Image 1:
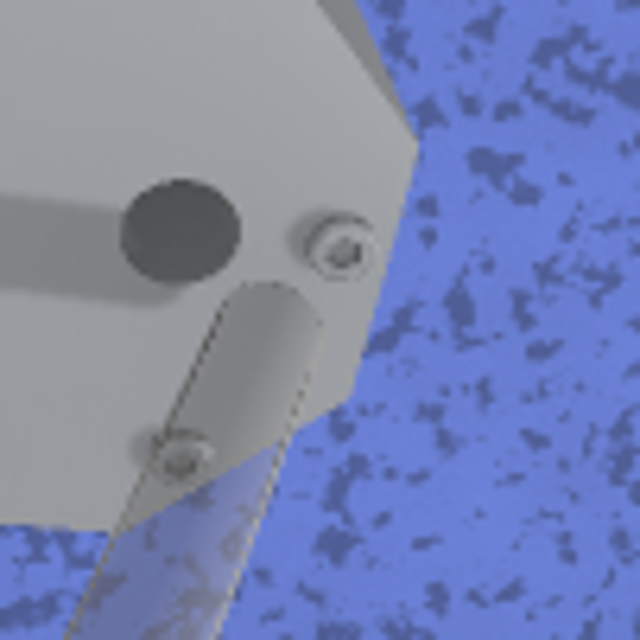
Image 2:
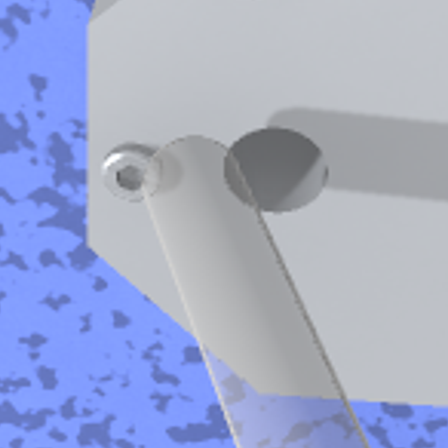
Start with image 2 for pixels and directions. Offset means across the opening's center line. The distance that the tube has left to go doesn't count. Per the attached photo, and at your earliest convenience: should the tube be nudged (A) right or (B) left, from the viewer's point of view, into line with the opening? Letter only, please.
A
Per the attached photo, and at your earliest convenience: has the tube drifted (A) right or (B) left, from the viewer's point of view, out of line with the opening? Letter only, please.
B
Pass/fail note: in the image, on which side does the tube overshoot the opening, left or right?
Left
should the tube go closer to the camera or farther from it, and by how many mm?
farther from the camera, 3 mm
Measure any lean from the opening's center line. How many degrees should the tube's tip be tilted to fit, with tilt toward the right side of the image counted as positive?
19°
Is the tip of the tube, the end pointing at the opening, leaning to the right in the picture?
No
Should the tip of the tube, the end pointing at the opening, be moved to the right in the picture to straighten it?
Yes
